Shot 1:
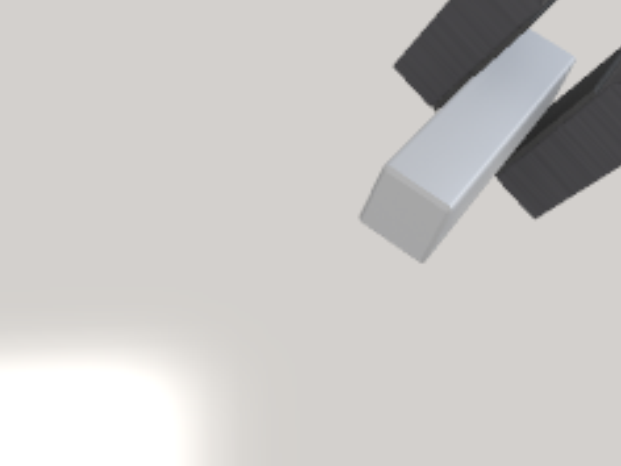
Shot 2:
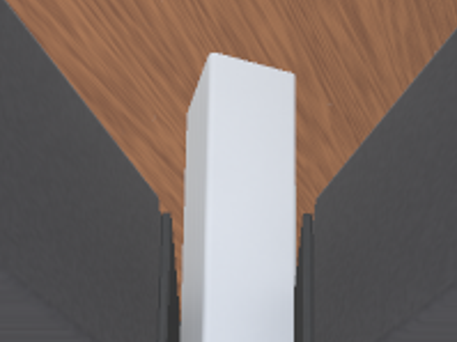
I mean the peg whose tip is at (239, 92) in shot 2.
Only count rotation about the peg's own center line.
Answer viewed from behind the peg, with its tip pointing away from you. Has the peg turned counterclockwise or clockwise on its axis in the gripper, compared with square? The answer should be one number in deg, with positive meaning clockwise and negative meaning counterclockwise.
18
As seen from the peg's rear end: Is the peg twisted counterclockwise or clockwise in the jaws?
Clockwise
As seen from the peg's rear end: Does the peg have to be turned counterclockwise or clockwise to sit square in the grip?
Counterclockwise
